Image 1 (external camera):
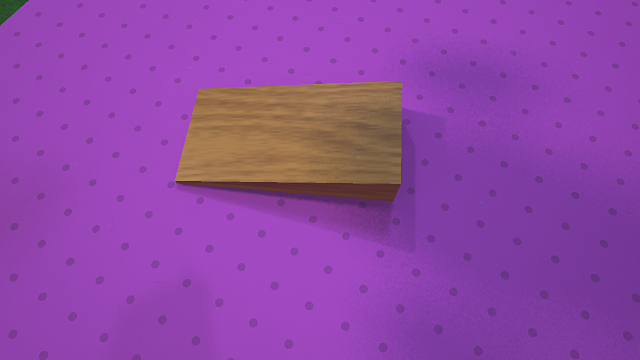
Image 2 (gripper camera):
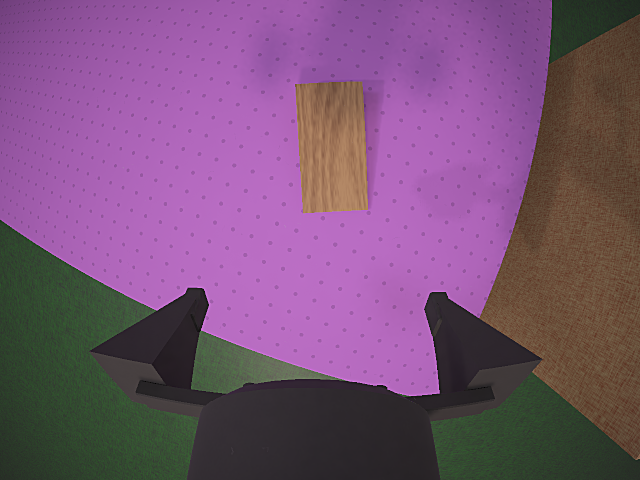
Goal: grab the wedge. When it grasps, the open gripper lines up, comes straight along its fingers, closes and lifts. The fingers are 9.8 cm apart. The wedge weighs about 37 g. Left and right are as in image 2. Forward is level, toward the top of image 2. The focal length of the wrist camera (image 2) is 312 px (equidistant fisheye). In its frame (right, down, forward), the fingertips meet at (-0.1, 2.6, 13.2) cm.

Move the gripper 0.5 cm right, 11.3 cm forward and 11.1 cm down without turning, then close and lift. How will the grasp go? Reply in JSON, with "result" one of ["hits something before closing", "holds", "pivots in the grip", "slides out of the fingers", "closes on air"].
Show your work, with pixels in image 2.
Open fingertips: (261, 114) and (385, 117)
Their height above the table: 1.2 cm
Way in: clear.
The fingers overlap it by 0.7 cm from their tips.
Width at the pads: 5.2 cm
Once gripped, the pads press on it about 5° from head-on.
Weight: about 37 g
Center of mass: (331, 132)
The pads can hold that.
Answer: {"result": "holds"}

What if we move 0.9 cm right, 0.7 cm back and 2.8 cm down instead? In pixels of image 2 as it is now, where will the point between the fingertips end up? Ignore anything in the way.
(334, 299)

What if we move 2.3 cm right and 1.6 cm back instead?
(369, 334)

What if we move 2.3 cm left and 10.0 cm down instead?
(287, 261)

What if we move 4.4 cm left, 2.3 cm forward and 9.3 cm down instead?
(256, 230)

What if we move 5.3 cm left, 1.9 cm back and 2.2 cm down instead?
(217, 320)

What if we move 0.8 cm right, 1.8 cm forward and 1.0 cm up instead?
(336, 265)

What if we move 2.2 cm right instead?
(367, 300)
